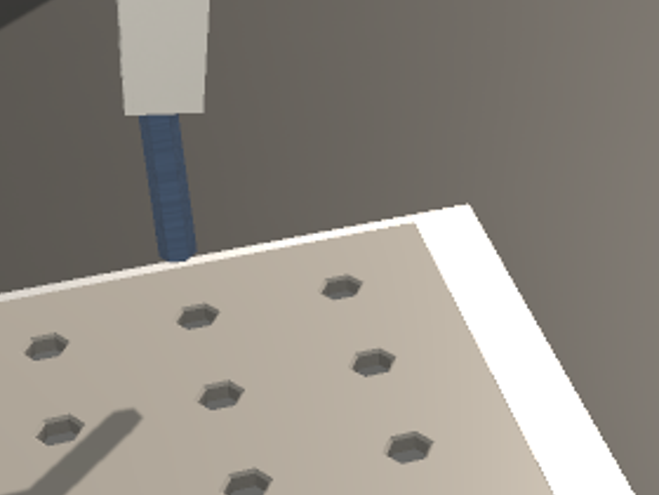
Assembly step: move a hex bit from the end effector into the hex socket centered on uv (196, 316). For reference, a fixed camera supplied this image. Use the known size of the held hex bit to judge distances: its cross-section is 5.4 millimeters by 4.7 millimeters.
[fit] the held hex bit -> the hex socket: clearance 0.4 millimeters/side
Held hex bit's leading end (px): (178, 256)
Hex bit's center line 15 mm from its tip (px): (165, 161)
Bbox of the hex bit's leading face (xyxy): [160, 248, 196, 264]
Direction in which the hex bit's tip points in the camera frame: [0.04, 0.93, 0.36]
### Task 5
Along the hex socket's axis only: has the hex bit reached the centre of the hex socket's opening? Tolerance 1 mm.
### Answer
No
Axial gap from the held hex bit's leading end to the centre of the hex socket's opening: 16 mm
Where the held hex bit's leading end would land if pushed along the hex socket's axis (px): (191, 348)
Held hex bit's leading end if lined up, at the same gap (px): (184, 225)
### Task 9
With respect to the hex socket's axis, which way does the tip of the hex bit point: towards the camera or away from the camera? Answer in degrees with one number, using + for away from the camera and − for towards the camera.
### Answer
-6
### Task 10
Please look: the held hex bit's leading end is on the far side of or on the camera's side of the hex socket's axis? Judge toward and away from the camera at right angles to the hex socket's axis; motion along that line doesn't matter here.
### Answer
Camera's side
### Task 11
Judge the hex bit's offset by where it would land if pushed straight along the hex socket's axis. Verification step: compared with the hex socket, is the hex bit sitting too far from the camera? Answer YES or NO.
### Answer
NO
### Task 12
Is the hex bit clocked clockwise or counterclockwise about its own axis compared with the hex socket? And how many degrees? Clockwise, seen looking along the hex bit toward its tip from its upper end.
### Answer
Hard to tell from this view: somewhere between 16° clockwise and 13° counterclockwise. I'd look again from closer, or from another side.
